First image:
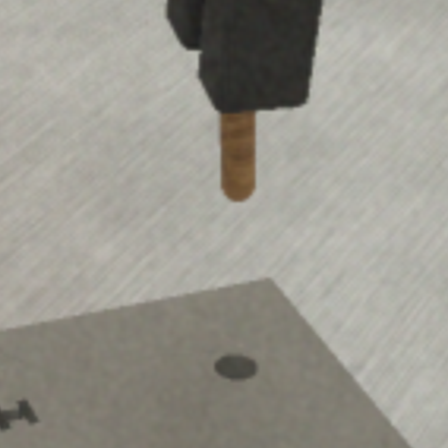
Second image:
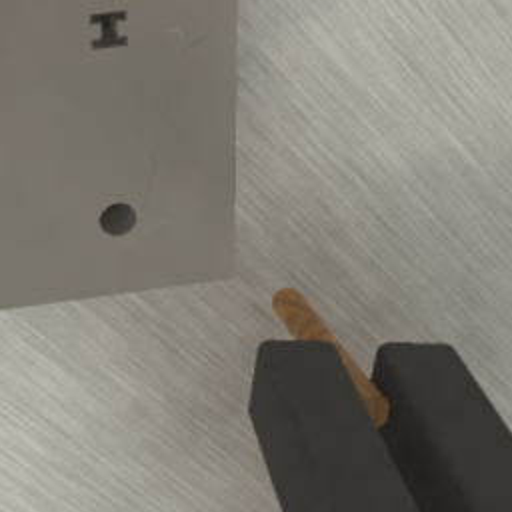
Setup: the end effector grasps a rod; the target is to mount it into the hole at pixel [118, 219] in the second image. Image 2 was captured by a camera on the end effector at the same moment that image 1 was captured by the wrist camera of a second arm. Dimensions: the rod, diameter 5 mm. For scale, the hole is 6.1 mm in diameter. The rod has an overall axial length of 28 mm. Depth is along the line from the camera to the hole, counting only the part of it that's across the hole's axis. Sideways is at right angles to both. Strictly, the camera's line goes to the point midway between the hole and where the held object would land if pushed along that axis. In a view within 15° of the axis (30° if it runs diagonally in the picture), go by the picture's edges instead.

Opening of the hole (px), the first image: (236, 367)
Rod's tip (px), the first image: (238, 199)
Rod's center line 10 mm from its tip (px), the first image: (237, 136)
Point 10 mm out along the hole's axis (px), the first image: (241, 305)
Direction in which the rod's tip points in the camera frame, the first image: [0.03, 0.72, 0.70]
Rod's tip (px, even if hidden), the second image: (282, 295)
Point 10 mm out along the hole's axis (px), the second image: (132, 254)
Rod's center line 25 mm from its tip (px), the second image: (359, 398)
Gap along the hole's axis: 11.9 mm
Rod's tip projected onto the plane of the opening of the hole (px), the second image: (255, 252)
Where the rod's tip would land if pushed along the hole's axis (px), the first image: (233, 271)
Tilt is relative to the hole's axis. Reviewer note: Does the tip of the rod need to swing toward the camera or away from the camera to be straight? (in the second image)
The tip needs to swing 4° toward the camera.
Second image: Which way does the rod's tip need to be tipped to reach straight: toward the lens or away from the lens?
Toward the lens, by 4°.
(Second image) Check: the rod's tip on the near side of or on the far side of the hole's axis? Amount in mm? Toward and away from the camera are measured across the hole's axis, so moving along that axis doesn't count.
Far side, 17.8 mm
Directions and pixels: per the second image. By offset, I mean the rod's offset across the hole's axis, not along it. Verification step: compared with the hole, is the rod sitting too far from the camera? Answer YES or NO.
YES
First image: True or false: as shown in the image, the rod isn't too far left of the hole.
False
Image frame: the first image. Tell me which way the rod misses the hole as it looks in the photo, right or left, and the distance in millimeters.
Left, 1.5 millimeters
